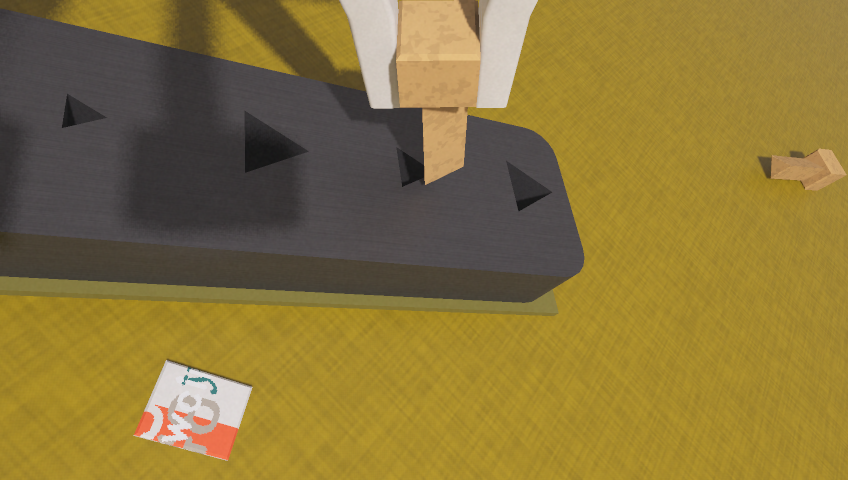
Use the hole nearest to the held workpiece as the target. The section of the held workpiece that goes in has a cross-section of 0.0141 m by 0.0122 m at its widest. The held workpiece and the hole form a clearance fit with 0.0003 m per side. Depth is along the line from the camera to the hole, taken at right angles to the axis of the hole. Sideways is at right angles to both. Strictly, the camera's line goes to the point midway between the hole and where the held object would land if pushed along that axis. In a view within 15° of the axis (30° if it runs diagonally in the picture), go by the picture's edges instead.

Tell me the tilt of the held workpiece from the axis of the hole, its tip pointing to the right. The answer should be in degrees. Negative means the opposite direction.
22
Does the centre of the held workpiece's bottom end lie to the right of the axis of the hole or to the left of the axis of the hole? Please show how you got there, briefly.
Tip at [437, 167], hole at [411, 168]
Gap along the axis ≈ 4.9 mm
Pushed straight in, it lands at [430, 175]
Its miss has a component of 19.0 px to the right
Scale that way ≈ 3.1 px/mm
Offset = 19.0 / 3.1 = 6.1 mm
Answer: Right
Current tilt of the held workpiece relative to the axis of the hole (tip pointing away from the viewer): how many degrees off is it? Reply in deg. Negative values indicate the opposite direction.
19
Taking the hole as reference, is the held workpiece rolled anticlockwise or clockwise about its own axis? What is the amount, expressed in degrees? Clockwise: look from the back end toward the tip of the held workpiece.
Clockwise, 9°
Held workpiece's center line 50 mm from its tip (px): [438, 51]
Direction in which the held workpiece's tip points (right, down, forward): [0.02, 0.45, 0.89]
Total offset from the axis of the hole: 7.0 mm
